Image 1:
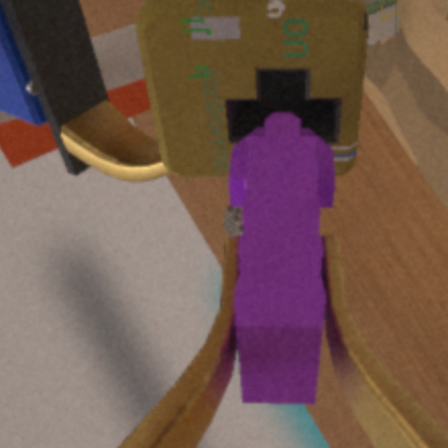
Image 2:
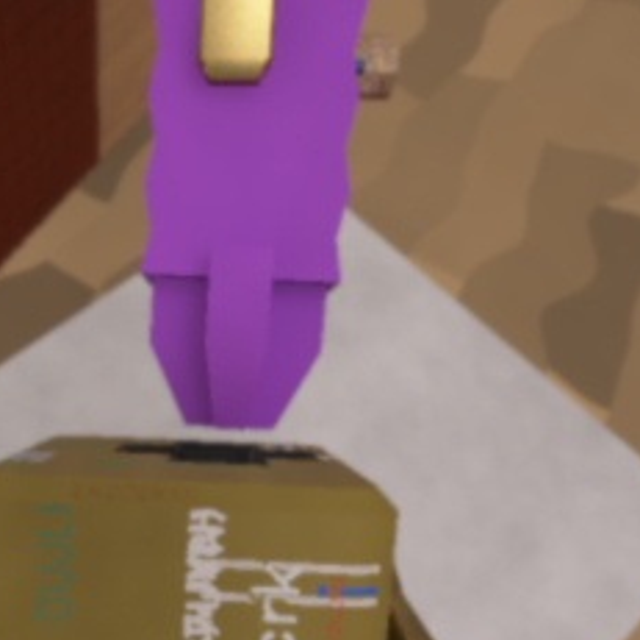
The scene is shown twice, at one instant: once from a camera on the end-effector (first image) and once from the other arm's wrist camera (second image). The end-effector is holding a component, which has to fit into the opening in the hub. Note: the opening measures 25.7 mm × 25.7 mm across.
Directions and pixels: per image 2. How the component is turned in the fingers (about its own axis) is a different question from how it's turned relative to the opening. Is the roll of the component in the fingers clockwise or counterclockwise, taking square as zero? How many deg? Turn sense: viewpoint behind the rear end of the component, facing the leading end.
0°

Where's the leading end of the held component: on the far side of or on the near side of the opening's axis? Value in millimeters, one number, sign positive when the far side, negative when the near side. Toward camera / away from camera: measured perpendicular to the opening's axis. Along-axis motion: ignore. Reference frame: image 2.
0

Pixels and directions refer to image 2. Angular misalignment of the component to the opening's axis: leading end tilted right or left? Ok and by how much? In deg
left, 1°
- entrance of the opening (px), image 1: x=283, y=121
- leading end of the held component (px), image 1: x=282, y=134
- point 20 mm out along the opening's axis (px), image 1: x=281, y=171
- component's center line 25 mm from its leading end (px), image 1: x=281, y=203
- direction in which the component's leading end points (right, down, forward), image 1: [0.02, -0.73, 0.68]
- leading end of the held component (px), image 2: x=228, y=427
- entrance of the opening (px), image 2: x=216, y=451
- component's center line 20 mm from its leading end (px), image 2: x=239, y=275
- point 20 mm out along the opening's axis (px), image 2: x=224, y=302
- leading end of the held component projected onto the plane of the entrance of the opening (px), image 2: x=227, y=452
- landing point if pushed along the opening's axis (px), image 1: x=282, y=126
